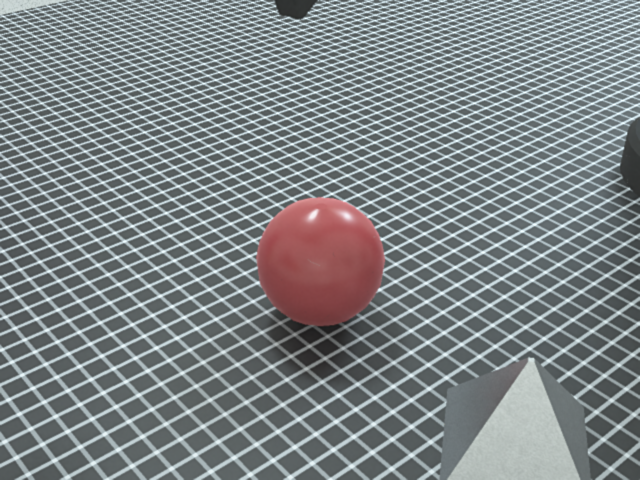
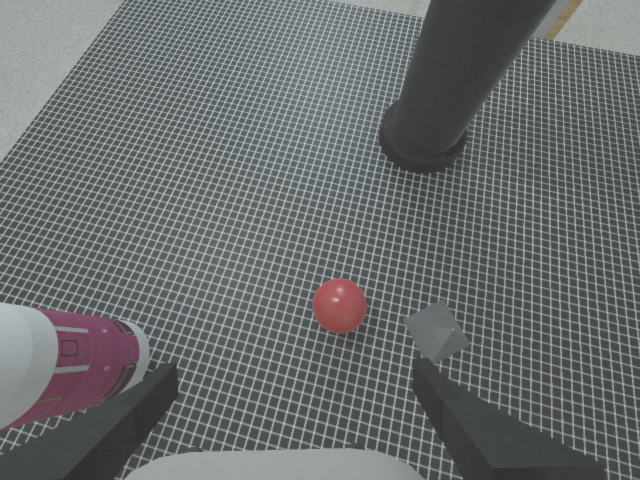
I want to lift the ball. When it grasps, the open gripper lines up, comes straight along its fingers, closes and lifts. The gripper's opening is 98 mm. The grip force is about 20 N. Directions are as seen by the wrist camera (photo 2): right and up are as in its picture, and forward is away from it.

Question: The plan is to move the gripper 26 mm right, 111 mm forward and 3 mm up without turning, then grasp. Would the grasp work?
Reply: Yes
